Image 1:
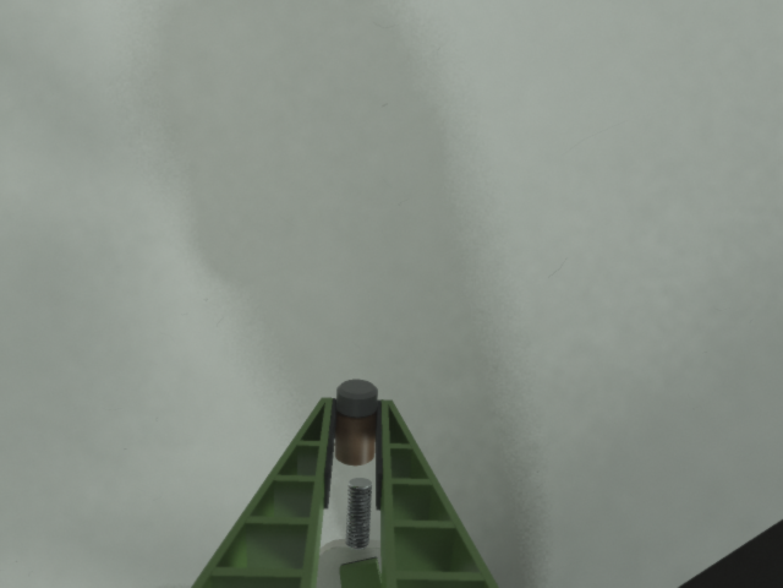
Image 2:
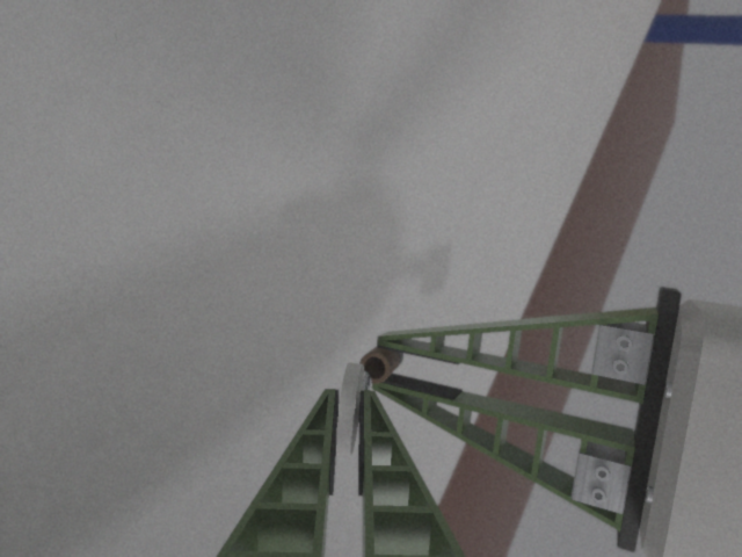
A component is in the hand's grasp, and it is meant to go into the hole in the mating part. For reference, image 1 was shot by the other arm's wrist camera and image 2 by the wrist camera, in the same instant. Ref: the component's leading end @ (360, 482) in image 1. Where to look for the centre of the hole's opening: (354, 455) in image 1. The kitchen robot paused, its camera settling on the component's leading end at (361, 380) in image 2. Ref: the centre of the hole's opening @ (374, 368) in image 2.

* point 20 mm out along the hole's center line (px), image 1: (352, 509)
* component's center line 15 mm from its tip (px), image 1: (358, 526)
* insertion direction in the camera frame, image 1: [0.06, -0.96, -0.28]
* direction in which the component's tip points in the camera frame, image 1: [0.05, -0.99, -0.09]
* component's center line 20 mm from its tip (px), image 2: (354, 397)
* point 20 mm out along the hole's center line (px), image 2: (358, 381)
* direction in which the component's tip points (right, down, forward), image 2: [0.10, -0.12, 0.99]
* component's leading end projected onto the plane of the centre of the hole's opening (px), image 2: (369, 372)
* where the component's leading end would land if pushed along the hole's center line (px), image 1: (361, 452)
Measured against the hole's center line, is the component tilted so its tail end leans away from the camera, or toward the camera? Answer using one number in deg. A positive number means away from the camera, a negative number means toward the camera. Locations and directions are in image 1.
-11
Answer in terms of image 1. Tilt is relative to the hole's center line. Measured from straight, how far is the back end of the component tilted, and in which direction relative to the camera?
11°, toward the camera
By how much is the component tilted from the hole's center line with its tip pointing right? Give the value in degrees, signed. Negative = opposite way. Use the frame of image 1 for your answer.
0
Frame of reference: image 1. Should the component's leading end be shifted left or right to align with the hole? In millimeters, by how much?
2.3 mm left
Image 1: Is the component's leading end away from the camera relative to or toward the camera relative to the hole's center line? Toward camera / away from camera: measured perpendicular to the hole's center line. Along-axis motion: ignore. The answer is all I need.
away
